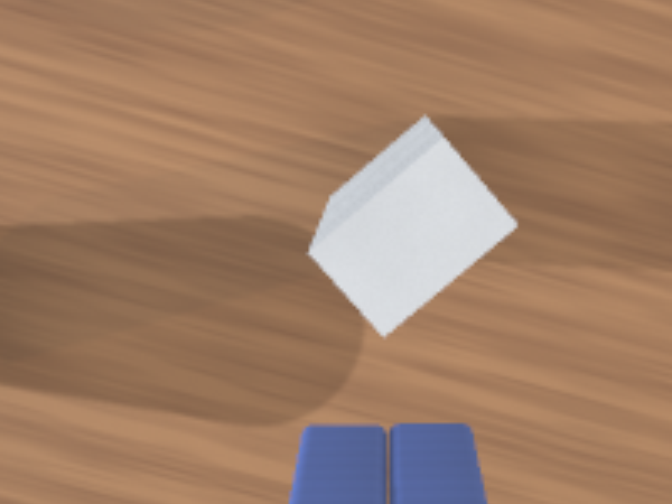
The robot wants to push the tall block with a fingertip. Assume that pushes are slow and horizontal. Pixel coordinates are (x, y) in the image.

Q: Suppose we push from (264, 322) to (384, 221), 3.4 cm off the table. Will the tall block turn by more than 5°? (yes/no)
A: no
